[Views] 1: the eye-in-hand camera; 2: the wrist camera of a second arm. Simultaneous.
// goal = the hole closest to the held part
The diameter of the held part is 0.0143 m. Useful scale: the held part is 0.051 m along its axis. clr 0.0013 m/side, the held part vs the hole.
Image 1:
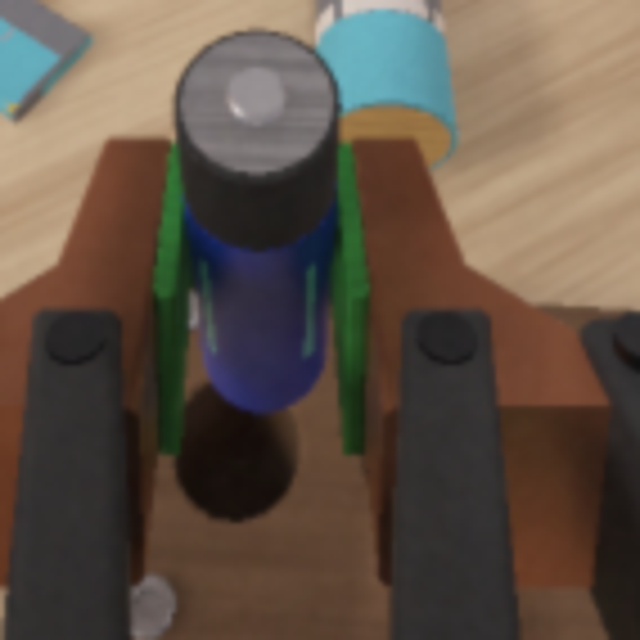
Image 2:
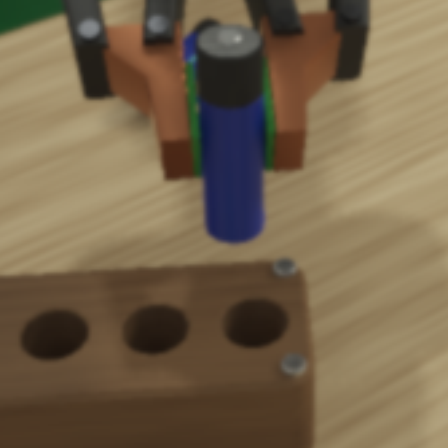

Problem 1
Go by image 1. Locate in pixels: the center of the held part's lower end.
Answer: [264, 342]
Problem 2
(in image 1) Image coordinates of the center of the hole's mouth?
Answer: [236, 443]
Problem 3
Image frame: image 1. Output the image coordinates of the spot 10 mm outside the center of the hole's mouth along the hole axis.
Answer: [236, 412]
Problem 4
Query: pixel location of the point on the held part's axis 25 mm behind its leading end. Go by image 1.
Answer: [261, 238]
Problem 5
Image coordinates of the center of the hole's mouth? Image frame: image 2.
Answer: [254, 321]
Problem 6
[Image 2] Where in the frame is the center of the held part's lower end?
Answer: [234, 224]
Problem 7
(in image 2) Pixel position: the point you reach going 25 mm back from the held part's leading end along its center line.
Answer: [232, 138]
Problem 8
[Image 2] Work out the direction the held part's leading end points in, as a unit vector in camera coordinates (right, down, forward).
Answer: [-0.02, 0.76, 0.65]
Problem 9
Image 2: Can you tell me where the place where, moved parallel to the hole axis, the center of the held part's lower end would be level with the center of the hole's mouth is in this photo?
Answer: [240, 319]
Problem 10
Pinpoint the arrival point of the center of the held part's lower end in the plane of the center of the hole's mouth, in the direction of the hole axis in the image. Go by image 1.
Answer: [261, 453]
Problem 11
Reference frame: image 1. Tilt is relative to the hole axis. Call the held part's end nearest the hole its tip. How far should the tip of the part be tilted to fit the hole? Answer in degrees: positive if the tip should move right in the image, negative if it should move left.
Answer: -2°
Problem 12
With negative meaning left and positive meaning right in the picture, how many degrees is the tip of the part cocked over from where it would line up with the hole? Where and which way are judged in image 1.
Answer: 2°
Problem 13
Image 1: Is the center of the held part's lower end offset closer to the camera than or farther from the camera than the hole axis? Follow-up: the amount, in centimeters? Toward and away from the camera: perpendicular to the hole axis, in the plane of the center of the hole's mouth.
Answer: 0.11 cm closer
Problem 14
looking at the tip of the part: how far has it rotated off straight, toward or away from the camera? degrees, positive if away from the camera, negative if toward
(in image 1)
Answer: +2°
